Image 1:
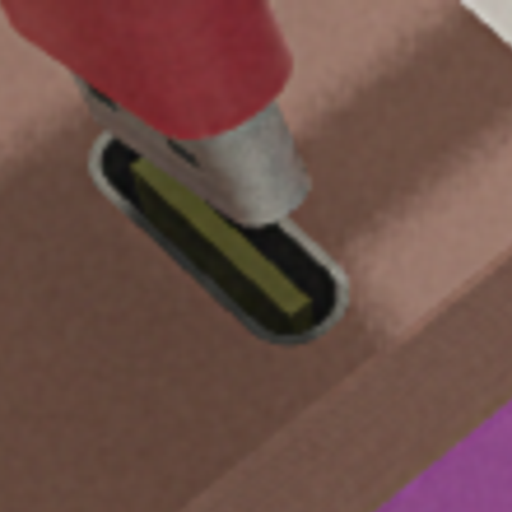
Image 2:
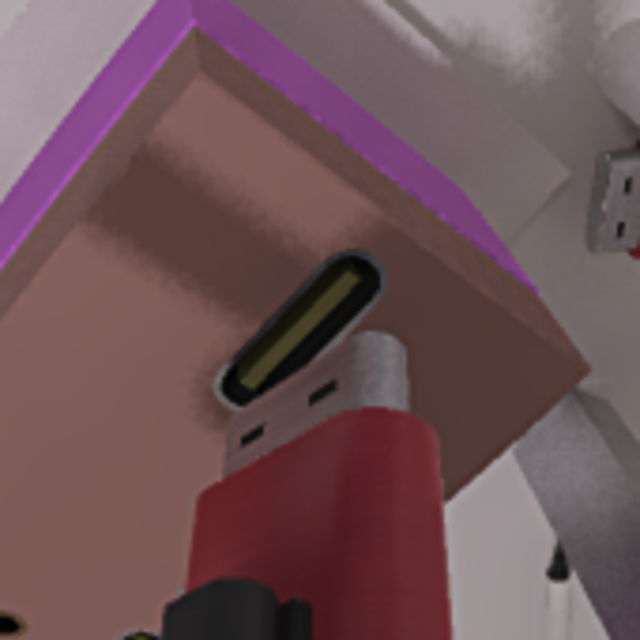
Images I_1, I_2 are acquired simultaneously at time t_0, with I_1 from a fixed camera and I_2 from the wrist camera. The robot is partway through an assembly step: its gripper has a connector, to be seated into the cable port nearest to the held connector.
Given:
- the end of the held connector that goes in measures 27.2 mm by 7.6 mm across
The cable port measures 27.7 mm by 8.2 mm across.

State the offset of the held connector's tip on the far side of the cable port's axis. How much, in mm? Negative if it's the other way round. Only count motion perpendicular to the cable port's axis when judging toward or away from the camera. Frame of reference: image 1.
0
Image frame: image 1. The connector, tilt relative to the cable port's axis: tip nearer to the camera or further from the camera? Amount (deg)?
14.7° nearer
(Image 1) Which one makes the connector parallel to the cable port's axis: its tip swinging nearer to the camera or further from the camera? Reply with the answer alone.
Further
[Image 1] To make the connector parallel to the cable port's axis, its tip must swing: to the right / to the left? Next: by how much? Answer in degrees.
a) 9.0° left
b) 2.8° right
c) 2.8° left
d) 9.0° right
a
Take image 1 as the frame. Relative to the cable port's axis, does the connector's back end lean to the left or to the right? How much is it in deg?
9.0° left
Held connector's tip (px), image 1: (199, 147)
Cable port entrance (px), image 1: (218, 227)
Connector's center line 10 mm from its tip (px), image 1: (158, 57)
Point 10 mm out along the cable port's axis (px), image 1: (201, 159)
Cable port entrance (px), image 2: (299, 336)
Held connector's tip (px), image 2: (312, 390)
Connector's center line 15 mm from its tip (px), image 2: (308, 498)
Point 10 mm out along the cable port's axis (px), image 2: (311, 383)
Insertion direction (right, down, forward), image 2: [-0.16, -0.38, 0.91]
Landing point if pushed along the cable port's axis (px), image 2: (297, 336)
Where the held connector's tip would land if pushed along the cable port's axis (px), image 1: (219, 225)
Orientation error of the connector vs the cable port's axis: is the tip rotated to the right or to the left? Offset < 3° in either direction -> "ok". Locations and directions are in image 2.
Right
